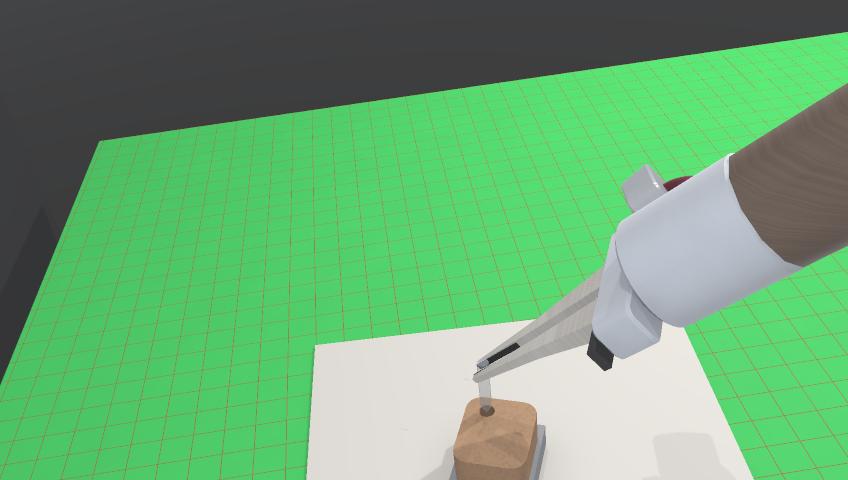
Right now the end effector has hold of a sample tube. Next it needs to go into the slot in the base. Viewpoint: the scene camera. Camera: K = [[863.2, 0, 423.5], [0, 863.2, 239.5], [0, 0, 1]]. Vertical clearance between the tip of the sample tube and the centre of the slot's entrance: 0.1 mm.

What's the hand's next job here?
It's lined up and straight, so push it straight in.
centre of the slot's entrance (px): (486,410)
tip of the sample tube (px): (486,410)
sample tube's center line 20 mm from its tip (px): (484,391)
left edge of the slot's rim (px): (479,411)
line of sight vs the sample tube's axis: 43 degrees
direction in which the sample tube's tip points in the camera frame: [0.10, 0.81, 0.58]
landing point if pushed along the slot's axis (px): (486,411)
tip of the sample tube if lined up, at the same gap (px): (486,410)
